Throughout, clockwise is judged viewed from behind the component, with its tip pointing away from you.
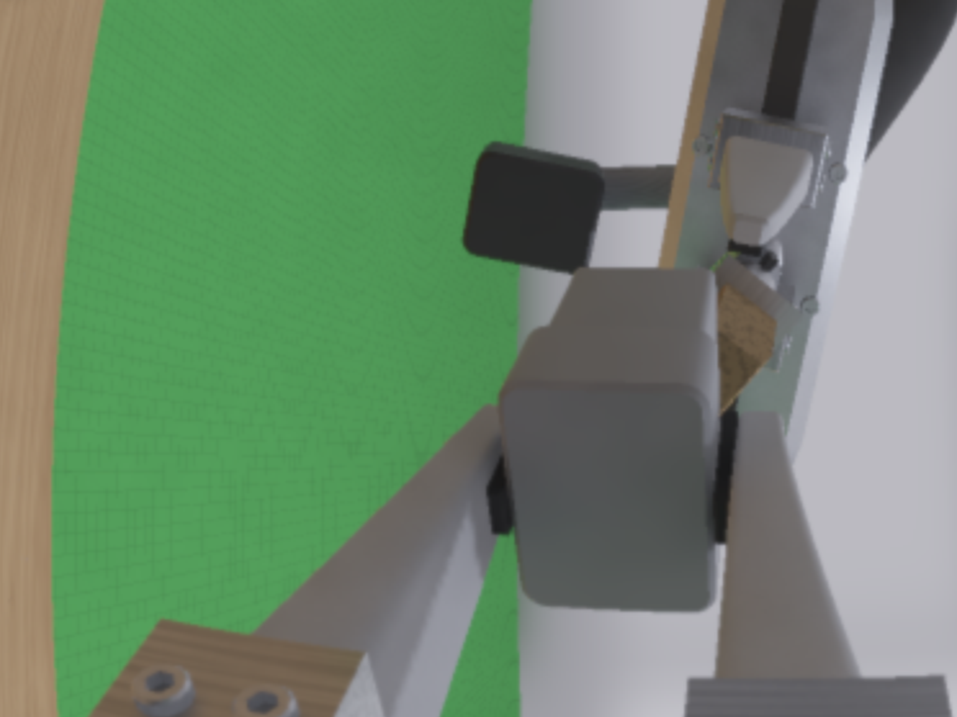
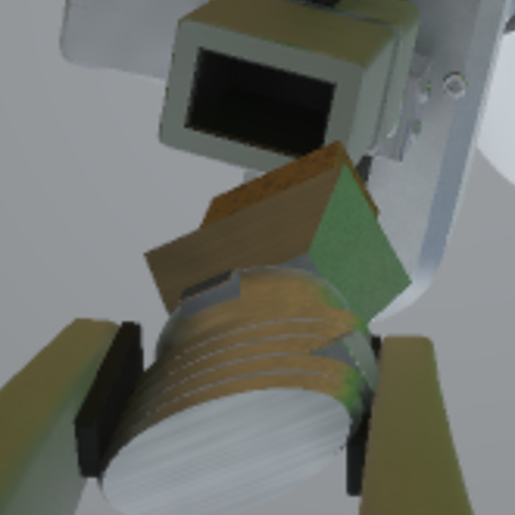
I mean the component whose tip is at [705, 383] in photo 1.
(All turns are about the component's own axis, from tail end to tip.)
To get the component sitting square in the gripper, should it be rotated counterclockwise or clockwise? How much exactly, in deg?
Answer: Clockwise, 28°
